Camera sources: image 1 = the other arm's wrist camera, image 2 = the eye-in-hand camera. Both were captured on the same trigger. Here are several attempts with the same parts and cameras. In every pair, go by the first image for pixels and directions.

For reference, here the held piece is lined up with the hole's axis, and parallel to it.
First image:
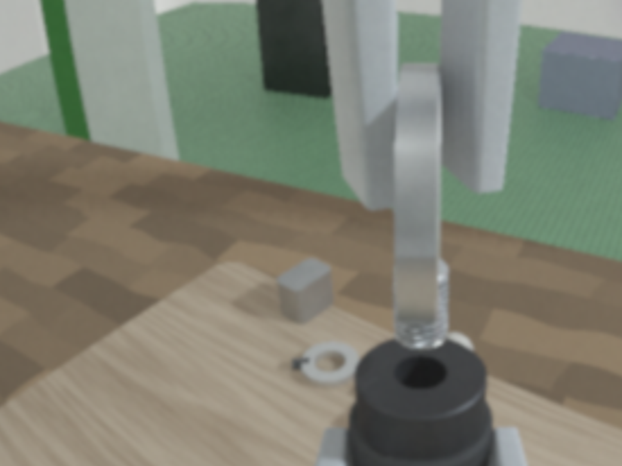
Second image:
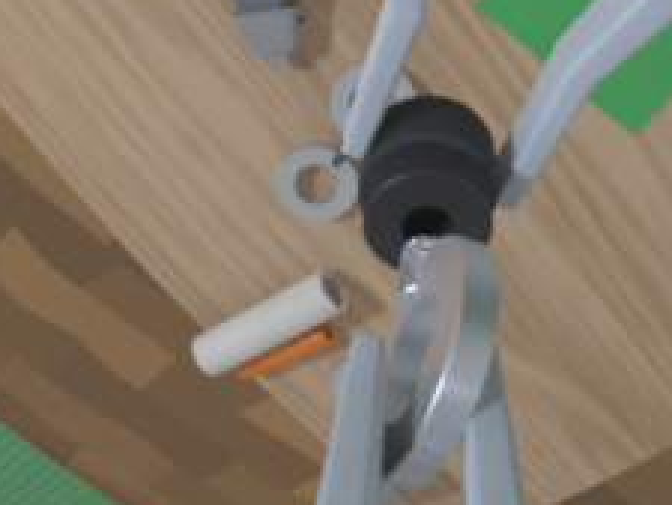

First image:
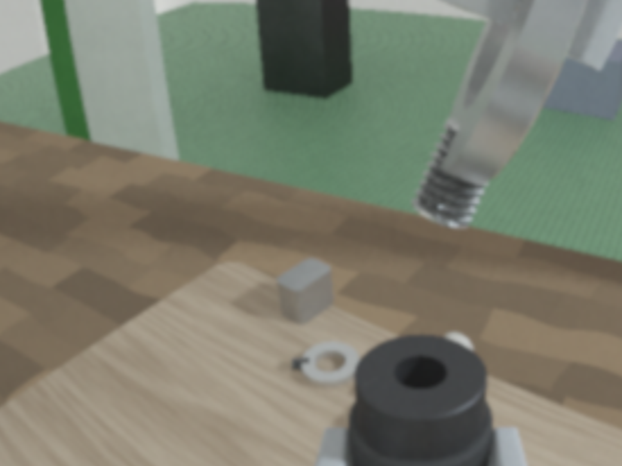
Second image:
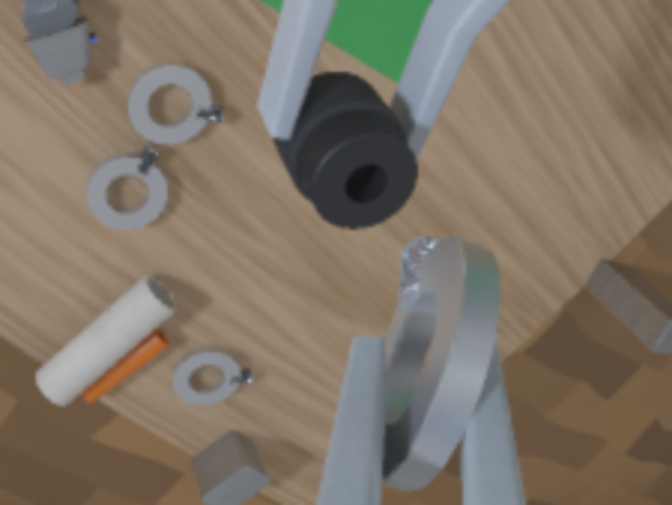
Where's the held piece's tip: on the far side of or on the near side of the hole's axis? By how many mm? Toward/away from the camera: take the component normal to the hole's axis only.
4.9 mm to the near side
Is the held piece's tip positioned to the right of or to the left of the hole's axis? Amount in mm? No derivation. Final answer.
2.4 mm right

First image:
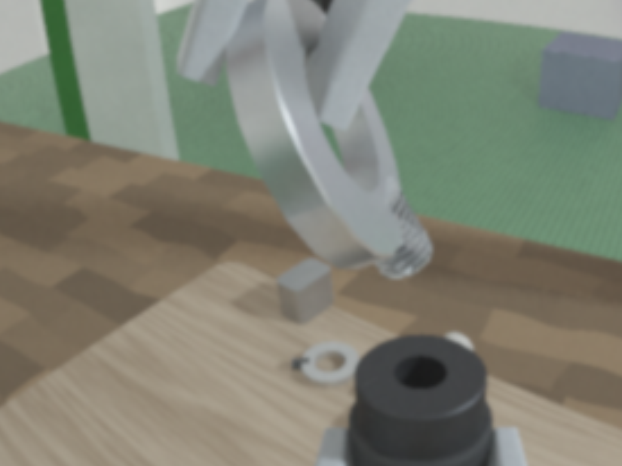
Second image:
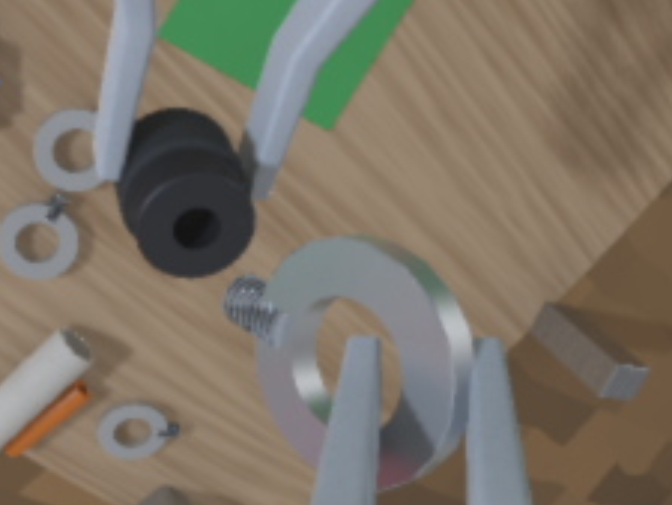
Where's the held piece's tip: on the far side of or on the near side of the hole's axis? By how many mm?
1.5 mm to the near side
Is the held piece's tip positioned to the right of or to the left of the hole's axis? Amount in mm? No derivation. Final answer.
1.9 mm left

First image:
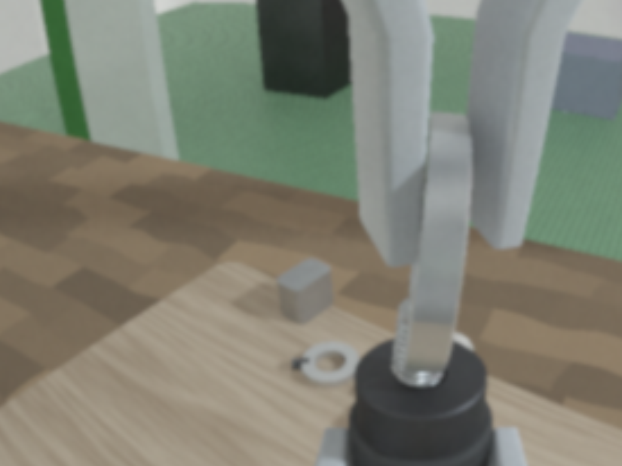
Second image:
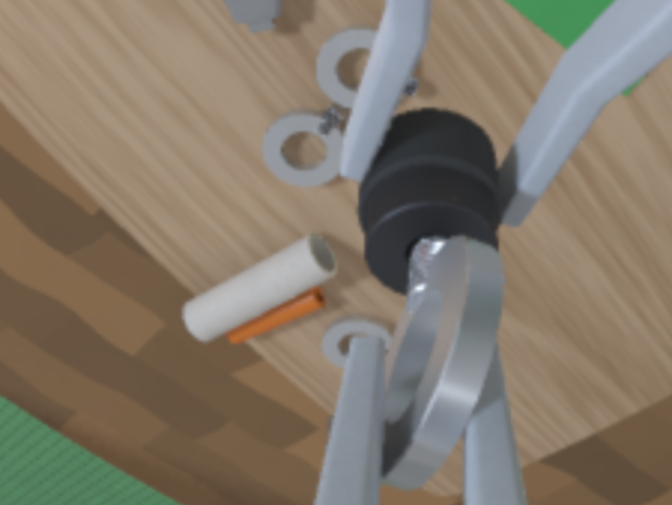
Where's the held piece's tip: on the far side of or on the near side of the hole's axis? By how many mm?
1.2 mm to the near side
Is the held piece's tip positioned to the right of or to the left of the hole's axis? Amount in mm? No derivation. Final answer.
0.4 mm left
